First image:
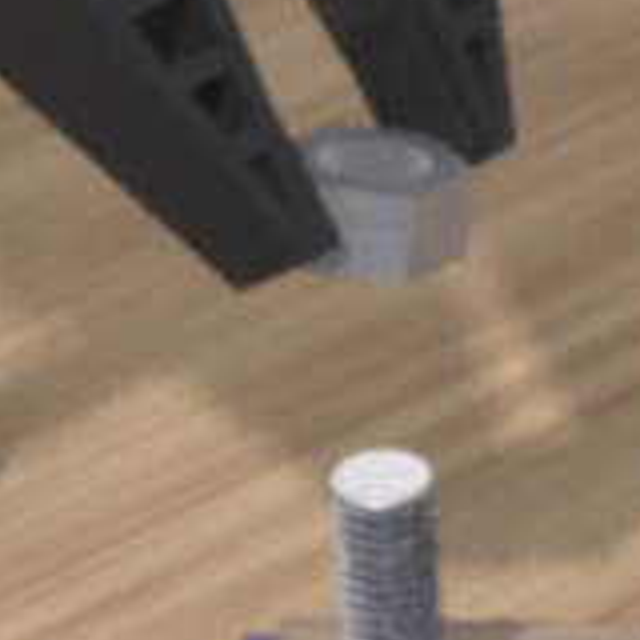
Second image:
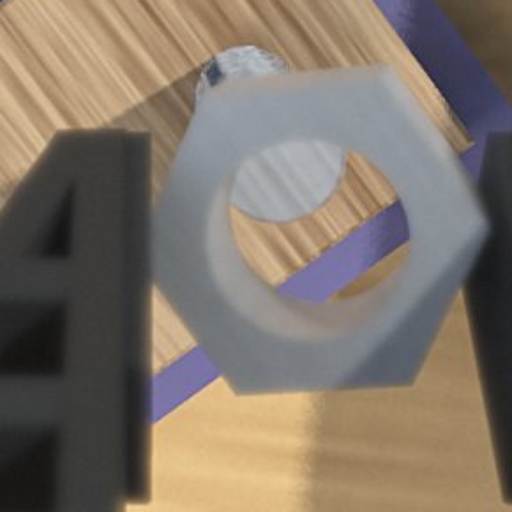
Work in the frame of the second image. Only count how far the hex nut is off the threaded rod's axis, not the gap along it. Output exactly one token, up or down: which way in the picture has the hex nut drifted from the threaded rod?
up

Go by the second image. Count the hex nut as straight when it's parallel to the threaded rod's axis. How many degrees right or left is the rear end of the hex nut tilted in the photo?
11.1° left.
